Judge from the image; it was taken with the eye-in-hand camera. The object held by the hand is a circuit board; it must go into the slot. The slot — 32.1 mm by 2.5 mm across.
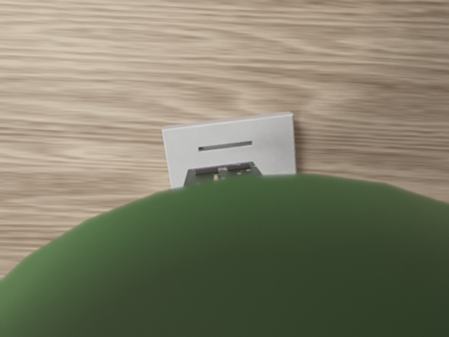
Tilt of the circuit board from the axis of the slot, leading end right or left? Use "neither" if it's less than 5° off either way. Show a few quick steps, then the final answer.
Leading end at (220, 166)
20 mm back along its center line: (222, 175)
If it were straight, that would be at (222, 179)
The difference has a component of 0.1 px left
At about 2.36 px/mm, that's 0.1 / 2.36 = 0.0 mm
Its rear end leans asin(0.0 / 20) = 0° that way
Answer: neither
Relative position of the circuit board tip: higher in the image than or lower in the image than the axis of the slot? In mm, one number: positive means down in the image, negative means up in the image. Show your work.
Leading end at (220, 166), slot at (225, 146)
Gap along the axis ≈ 41.7 mm
Pushed straight in, it lands at (217, 147)
Its miss has a component of 1.3 px down in the image
Scale that way ≈ 1.65 px/mm
Offset = 1.3 / 1.65 = 0.8 mm
Answer: 0.8
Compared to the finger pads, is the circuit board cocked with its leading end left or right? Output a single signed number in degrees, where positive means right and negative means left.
-1
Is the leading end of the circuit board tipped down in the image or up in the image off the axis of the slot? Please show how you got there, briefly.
Leading end at (220, 166)
20 mm back along its center line: (222, 175)
If it were straight, that would be at (222, 179)
The difference has a component of 4.1 px up in the image
At about 2.25 px/mm, that's 4.1 / 2.25 = 1.8 mm
Its rear end leans asin(1.8 / 20) = 5° that way, so its leading end points down in the image
Answer: Down
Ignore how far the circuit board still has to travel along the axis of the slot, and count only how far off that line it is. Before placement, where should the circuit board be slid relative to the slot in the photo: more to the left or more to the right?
It should be slid more to the right.
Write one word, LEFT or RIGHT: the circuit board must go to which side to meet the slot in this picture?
RIGHT
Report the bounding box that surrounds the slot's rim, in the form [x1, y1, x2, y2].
[198, 141, 252, 151]
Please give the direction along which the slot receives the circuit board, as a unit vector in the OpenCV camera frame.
[-0.05, -0.28, 0.96]
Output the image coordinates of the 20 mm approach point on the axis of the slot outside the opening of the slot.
(227, 154)
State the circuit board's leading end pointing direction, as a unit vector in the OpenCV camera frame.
[-0.05, -0.19, 0.98]
